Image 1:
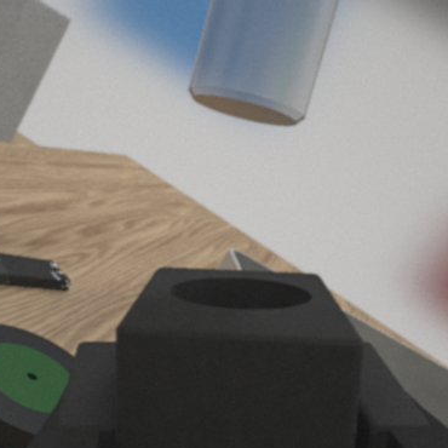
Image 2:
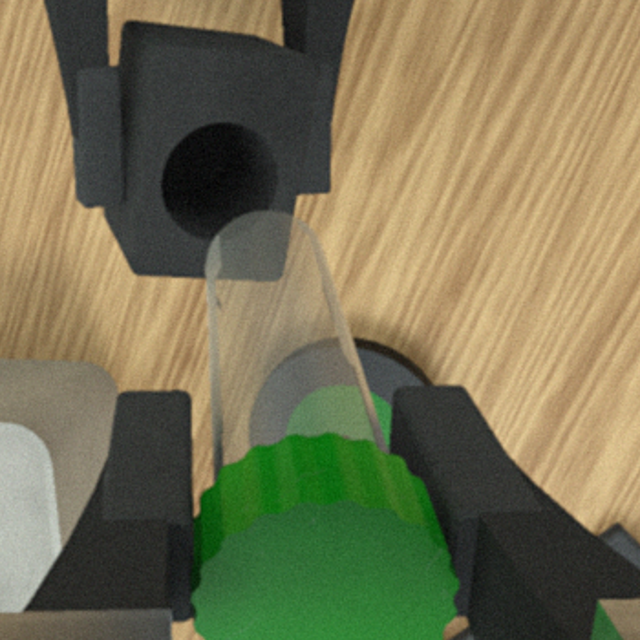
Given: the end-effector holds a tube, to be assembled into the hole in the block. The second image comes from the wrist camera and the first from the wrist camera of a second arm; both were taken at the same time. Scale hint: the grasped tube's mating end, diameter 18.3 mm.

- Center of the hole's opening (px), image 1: x=240, y=291
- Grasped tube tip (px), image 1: x=244, y=111
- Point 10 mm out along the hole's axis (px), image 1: x=243, y=226
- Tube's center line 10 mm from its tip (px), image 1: x=262, y=44
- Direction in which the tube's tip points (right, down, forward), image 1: [-0.25, 0.96, 0.14]
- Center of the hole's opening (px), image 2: x=220, y=182
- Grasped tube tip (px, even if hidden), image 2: x=265, y=263
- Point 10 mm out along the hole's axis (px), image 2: x=236, y=198
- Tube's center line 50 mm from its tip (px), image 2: x=298, y=457
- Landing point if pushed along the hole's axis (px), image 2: x=219, y=212
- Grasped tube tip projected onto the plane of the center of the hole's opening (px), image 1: x=236, y=284

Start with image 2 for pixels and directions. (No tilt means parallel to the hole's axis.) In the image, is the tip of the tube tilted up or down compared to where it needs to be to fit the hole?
up

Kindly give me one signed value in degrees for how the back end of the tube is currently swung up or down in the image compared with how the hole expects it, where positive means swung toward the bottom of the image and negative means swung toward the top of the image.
+4°

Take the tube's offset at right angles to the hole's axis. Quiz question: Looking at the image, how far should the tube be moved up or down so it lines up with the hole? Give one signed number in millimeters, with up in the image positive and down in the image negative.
+5.5 mm

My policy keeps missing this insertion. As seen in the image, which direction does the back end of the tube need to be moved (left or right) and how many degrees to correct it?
Right, 14 degrees

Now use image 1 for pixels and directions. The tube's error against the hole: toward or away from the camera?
Away
